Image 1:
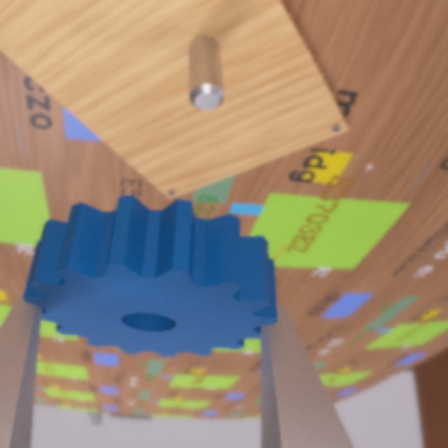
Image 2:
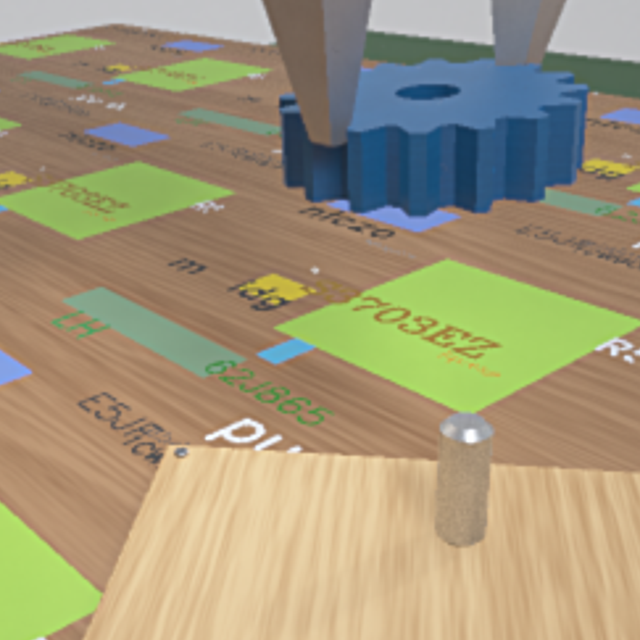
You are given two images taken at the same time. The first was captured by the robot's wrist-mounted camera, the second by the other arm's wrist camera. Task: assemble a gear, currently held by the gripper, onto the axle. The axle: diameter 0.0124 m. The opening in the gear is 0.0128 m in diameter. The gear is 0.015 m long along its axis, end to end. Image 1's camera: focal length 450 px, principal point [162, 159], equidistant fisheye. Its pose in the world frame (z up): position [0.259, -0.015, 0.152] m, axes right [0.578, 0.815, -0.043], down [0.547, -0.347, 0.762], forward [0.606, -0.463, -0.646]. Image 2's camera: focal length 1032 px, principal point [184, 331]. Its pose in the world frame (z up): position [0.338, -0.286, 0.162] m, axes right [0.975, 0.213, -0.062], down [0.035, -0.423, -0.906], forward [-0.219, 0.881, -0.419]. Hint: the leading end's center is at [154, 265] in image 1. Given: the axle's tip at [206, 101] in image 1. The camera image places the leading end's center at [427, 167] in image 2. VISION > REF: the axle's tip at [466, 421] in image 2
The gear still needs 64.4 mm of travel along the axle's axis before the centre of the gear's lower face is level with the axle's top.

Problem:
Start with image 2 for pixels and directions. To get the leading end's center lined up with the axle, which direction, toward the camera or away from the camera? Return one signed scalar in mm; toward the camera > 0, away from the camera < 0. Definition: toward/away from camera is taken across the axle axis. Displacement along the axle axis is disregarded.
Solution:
-10.2
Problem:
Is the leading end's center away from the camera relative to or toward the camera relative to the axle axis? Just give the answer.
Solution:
Toward
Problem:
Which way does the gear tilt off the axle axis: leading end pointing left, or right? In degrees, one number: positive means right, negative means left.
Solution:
1
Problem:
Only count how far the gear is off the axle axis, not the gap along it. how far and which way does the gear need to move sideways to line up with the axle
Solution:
11.0 mm right
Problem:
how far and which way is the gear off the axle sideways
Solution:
11.0 mm left
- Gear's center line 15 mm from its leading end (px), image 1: [148, 321]
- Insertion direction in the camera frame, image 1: [0.04, -0.76, 0.65]
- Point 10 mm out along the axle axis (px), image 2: [469, 383]
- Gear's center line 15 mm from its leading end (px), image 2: [427, 93]
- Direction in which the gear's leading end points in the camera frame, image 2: [0.09, 0.90, 0.43]
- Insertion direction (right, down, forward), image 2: [0.06, 0.91, 0.42]
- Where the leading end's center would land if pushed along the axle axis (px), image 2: [416, 439]
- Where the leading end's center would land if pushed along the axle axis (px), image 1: [164, 92]
